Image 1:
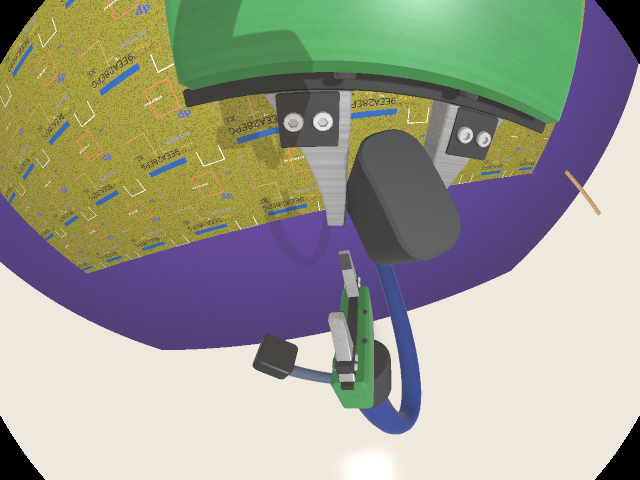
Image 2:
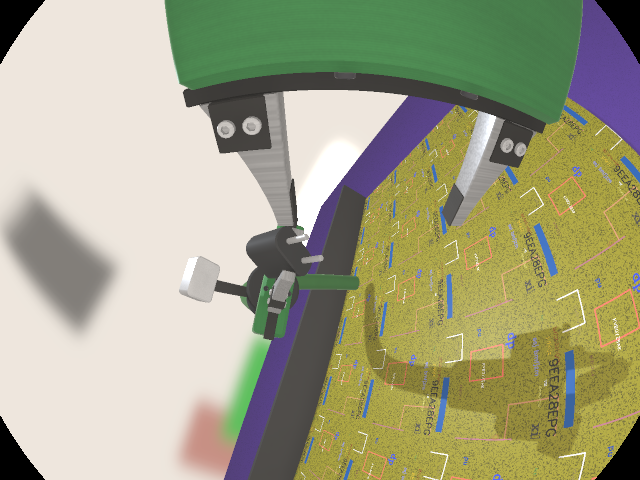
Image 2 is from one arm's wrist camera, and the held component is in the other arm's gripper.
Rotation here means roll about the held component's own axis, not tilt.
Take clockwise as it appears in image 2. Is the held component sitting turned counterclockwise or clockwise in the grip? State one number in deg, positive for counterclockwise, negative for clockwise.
-23
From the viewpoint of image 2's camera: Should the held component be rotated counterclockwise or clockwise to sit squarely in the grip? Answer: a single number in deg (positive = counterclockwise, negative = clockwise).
+23
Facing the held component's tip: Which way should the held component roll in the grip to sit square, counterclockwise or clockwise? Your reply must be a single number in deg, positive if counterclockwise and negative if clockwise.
+23
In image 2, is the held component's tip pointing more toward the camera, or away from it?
Toward
